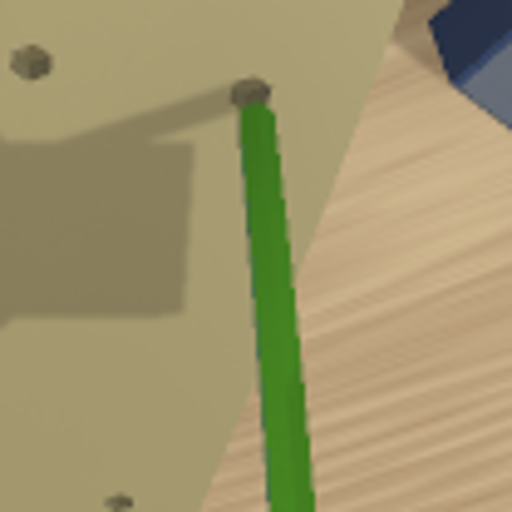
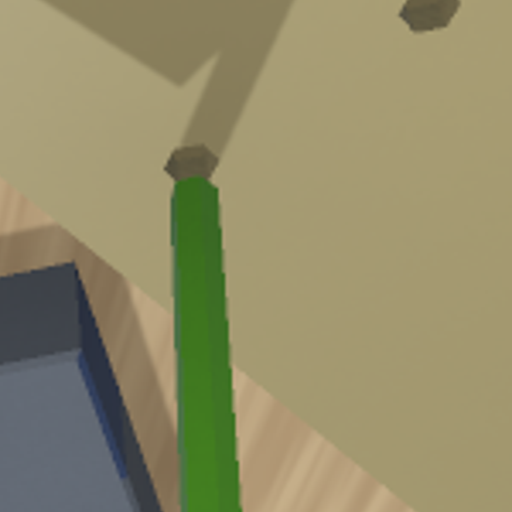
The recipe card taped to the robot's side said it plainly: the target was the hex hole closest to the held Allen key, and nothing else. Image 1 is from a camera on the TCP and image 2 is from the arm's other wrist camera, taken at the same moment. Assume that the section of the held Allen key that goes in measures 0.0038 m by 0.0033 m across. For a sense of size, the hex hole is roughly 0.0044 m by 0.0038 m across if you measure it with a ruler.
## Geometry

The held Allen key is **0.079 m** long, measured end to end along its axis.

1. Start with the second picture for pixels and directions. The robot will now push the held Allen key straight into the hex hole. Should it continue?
No. Tilt the held Allen key's back end 3.7° right and 5.2° away from the camera, pivoting on its leading end. Twist it 9.9° clockwise, as seen from its back end. Then push it straight in.
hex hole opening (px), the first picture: (250, 94)
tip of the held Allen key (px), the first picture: (255, 114)
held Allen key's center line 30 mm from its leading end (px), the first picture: (281, 386)
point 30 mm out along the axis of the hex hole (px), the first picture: (284, 330)
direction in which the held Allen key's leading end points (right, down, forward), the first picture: [0.01, -0.75, 0.66]
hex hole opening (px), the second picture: (191, 165)
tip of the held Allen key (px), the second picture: (193, 192)
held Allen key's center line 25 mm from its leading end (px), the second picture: (206, 432)
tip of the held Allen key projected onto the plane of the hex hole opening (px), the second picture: (189, 166)
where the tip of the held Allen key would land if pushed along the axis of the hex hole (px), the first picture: (252, 94)
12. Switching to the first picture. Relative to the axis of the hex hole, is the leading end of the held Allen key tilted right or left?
right
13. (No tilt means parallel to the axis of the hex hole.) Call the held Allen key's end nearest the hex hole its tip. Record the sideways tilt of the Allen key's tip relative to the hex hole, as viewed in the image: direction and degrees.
Right, 1.9°
